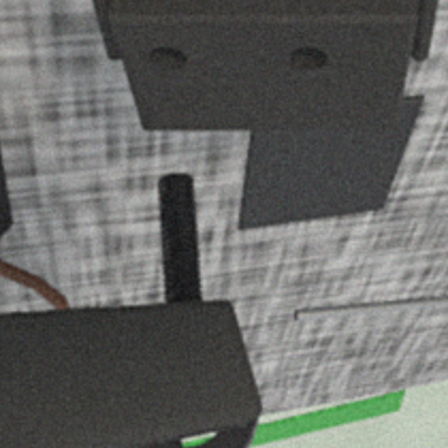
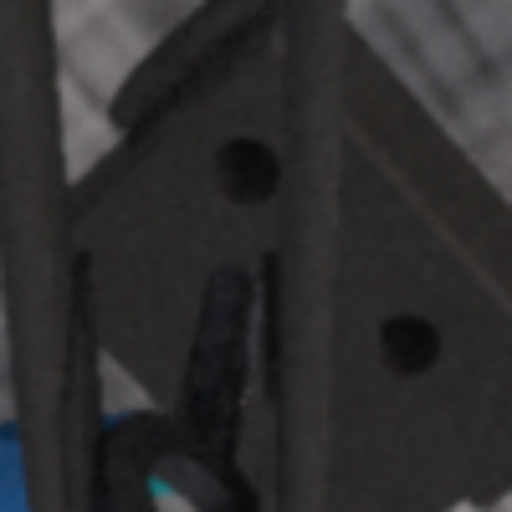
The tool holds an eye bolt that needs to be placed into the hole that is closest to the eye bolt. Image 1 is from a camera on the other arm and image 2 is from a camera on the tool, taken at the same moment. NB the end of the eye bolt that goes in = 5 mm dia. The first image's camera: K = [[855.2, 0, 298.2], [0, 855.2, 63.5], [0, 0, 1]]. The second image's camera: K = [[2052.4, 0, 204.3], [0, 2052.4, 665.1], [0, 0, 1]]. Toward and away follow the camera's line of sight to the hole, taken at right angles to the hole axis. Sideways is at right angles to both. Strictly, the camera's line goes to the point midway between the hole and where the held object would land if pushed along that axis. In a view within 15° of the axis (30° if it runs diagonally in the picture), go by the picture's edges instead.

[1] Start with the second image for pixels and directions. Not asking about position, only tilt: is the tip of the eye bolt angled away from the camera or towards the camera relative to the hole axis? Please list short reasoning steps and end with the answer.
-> If it were straight, the eye bolt would be seen about 27° from end-on
It's seen about 33° from end-on
Its back end leans 33 - 27 = 6° away from the camera, so its tip points towards the camera
Answer: towards
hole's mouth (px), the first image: (167, 58)
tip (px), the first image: (175, 179)
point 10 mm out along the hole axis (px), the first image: (161, 116)
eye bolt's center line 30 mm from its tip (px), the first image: (191, 416)
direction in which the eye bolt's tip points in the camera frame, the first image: [-0.13, -0.84, 0.52]
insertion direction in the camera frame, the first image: [0.00, -0.83, 0.56]
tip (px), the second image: (237, 290)
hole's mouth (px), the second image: (245, 171)
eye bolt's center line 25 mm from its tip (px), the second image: (192, 487)
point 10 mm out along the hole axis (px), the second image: (223, 217)
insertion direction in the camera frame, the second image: [0.20, -0.56, 0.80]
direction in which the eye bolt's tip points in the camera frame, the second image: [0.13, -0.67, 0.73]
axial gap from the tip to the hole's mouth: 20.6 mm
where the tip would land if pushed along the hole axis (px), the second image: (281, 189)
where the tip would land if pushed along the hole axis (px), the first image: (187, 53)

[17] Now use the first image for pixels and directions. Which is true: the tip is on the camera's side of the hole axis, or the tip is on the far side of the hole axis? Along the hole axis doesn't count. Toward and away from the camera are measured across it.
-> camera's side

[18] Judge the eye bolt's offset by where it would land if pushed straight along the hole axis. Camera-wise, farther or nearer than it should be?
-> Nearer
